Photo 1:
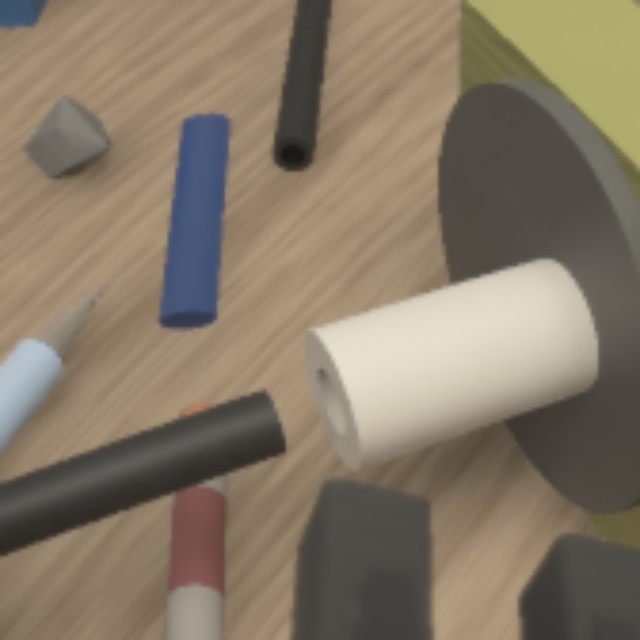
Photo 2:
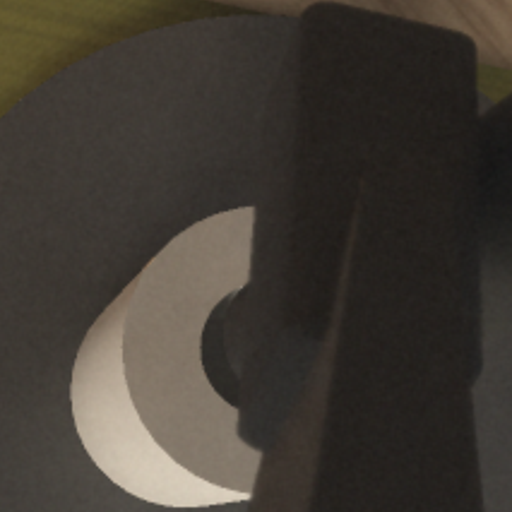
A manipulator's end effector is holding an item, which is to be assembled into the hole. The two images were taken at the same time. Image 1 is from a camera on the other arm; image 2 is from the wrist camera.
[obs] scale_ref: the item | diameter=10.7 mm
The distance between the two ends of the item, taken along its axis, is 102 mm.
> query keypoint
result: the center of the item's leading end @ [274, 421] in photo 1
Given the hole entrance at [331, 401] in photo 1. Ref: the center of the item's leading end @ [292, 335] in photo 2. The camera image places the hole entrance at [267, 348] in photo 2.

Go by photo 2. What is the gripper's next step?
It's lined up and straight, so slide it straight in.
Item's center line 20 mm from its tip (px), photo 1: [153, 463]
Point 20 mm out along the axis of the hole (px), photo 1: [212, 442]
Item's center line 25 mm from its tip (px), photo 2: [373, 293]
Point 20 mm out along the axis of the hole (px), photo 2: [321, 319]
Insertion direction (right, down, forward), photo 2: [-0.28, 0.18, 0.94]
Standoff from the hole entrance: 9.7 mm
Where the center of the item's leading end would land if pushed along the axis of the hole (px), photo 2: [267, 348]
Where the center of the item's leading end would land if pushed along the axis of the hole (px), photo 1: [331, 401]
